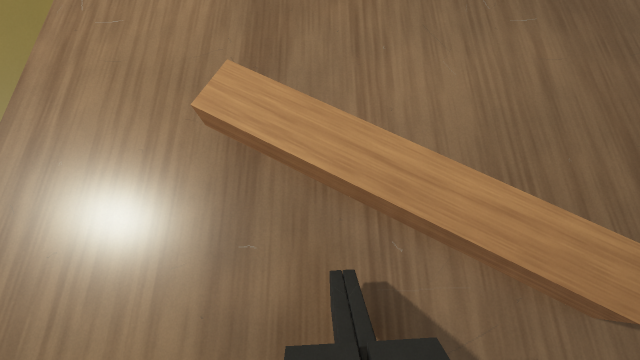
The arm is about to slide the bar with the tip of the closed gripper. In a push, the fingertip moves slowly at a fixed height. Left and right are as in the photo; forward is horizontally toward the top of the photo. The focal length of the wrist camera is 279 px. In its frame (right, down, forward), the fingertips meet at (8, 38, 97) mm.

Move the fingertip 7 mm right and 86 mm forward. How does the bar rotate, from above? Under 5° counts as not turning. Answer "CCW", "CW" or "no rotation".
CW
